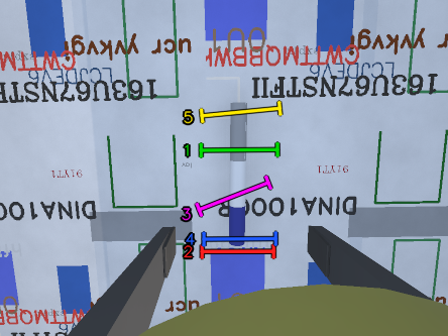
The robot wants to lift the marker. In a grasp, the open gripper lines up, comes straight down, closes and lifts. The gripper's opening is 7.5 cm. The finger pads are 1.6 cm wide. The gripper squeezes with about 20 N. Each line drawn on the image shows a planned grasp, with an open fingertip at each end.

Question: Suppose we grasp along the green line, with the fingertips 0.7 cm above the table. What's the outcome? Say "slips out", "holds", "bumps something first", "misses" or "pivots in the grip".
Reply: holds
